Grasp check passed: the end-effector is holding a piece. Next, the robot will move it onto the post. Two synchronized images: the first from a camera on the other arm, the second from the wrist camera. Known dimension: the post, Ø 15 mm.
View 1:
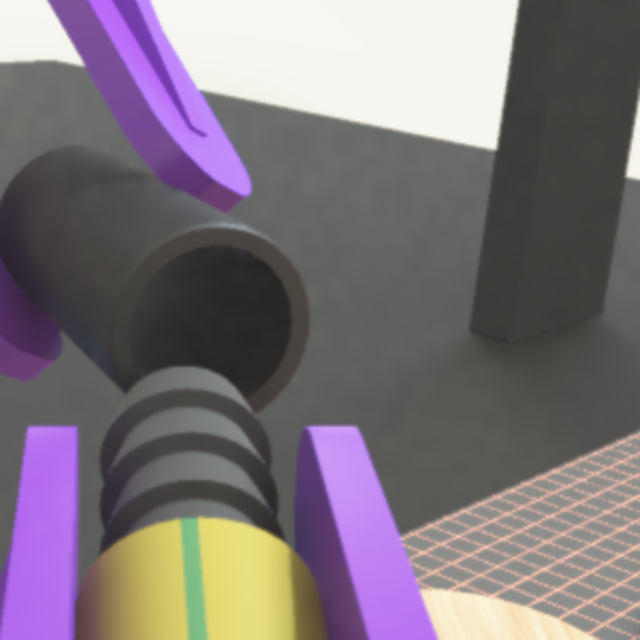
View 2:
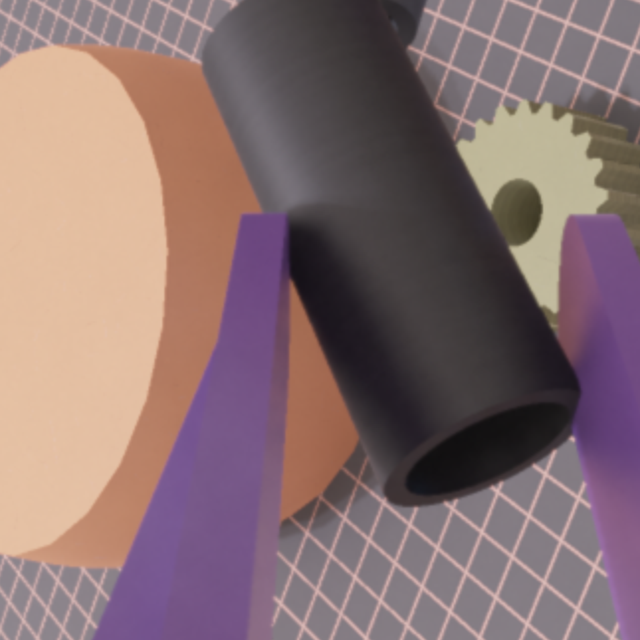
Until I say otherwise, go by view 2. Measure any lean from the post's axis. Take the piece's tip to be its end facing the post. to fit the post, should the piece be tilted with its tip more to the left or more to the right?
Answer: right
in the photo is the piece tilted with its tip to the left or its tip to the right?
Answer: left
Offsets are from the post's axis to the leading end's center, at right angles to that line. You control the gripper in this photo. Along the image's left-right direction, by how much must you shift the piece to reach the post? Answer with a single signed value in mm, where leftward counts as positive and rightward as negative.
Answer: -7 mm
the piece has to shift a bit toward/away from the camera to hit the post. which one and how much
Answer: away, 3 mm
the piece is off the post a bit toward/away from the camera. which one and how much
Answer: toward, 3 mm
